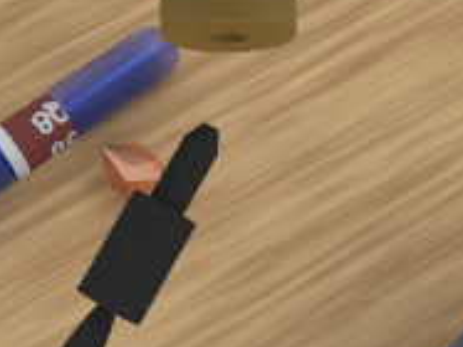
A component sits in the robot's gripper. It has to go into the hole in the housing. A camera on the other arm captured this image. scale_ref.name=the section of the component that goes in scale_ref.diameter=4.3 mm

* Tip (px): [211, 126]
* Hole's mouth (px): [228, 38]
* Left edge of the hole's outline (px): [208, 38]
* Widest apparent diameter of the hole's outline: 40 px
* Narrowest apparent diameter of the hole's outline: 9 px
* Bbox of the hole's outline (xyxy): [208, 33, 248, 42]
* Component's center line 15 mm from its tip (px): [144, 244]
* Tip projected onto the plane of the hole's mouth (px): [211, 38]
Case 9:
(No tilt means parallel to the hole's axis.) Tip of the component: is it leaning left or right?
Right.
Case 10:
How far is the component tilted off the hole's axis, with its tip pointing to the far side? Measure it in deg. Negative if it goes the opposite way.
-1
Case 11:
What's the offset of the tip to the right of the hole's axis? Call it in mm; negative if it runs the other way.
-1.9
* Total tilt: 30°
